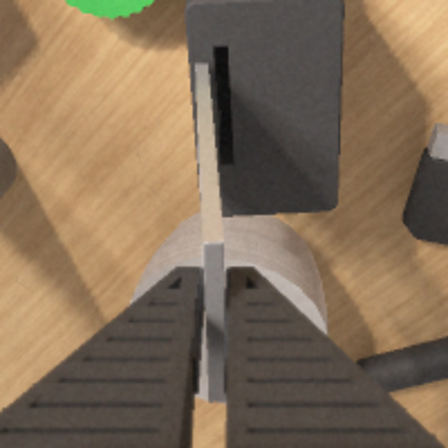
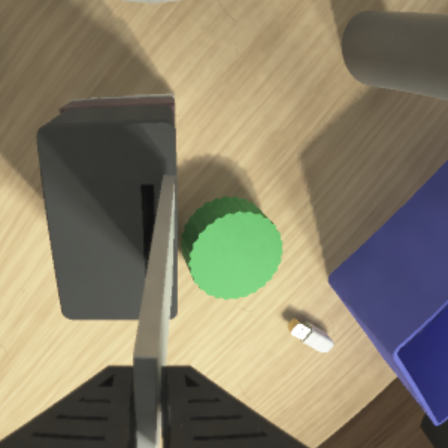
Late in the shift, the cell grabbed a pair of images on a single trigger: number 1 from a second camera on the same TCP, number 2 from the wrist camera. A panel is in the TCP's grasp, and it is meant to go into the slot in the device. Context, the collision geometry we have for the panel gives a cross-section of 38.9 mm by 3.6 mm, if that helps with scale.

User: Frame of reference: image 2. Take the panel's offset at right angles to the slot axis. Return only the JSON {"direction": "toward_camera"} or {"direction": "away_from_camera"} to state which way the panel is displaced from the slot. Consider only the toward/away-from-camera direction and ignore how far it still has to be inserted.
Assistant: {"direction": "toward_camera"}
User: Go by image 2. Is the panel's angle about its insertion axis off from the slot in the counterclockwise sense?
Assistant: No.
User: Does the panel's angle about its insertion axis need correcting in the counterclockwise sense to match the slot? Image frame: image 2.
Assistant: Yes.
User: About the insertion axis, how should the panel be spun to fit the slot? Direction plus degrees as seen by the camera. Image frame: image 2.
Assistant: CCW 2°
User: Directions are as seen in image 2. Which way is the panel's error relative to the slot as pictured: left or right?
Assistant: Right
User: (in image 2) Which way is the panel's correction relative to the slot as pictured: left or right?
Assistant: Left
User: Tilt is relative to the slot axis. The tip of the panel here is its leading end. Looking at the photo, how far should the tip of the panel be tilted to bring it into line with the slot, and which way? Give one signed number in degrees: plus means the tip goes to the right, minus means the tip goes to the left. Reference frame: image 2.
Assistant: -3°
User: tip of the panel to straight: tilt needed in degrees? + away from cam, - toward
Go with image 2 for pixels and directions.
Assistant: +2°
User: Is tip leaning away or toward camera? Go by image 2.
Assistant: toward
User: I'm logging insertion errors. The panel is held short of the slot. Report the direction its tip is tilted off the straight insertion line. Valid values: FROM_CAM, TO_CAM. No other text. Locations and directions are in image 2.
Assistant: TO_CAM
